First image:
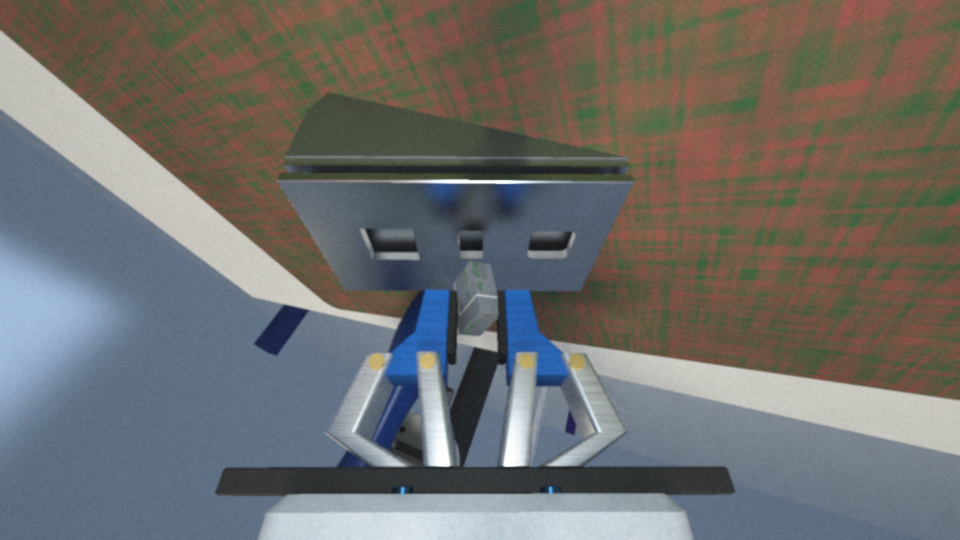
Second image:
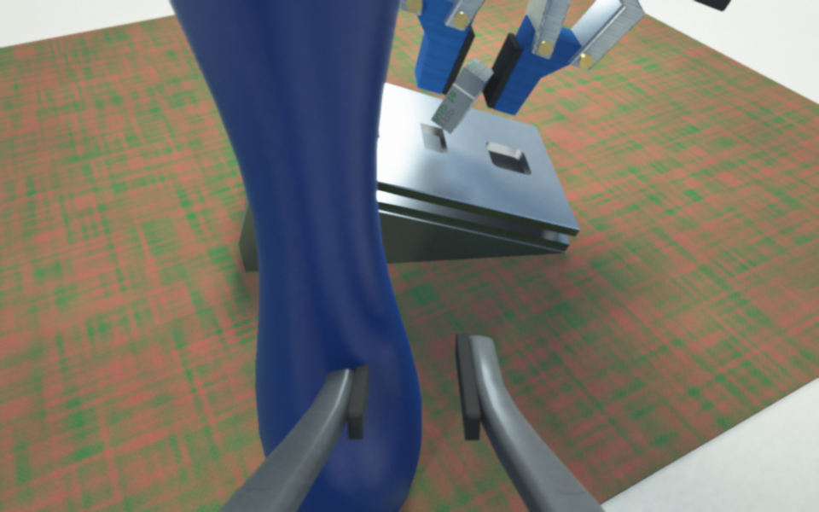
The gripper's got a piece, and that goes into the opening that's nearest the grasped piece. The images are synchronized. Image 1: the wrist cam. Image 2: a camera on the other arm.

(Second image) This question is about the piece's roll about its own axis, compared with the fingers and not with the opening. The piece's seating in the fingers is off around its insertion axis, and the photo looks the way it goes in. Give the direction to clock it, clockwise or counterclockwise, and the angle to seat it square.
counterclockwise, 27.2°
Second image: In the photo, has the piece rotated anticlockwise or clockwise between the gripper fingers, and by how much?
It has rotated 27.2° clockwise between the fingers.
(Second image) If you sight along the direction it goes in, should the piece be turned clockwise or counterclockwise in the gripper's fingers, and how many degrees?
Counterclockwise, 27.2 degrees
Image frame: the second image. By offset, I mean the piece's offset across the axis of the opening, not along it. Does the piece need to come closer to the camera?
No.
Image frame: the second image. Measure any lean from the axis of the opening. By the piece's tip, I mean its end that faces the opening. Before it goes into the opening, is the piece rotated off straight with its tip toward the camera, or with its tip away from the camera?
It's rotated with its tip toward the camera.
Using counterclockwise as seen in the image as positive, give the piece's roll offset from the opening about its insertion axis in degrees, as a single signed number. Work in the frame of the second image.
-27.4
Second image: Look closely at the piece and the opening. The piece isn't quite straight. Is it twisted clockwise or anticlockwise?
clockwise
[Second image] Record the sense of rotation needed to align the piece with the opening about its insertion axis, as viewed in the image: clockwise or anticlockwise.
anticlockwise
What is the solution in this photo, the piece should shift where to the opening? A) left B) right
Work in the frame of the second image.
A
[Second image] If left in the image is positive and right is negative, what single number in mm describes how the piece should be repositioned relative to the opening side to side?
+1 mm
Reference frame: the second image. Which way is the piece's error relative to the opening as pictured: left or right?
Right
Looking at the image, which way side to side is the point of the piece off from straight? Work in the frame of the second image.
Left
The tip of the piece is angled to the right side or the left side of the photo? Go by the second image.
It is angled to the left side.
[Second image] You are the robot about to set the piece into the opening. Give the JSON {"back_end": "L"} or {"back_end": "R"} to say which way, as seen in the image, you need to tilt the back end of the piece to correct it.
{"back_end": "L"}
